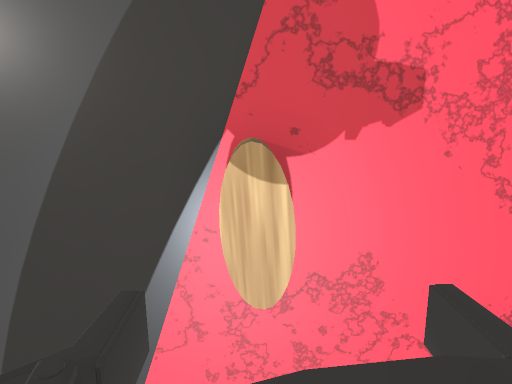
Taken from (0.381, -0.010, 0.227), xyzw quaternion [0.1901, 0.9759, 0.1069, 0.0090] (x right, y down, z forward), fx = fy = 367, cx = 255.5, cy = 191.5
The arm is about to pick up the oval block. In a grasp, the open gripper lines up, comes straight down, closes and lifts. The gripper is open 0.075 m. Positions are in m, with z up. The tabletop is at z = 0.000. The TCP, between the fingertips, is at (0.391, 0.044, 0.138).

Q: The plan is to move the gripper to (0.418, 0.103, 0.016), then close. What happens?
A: A finger catches its edge, and pushes it aside.
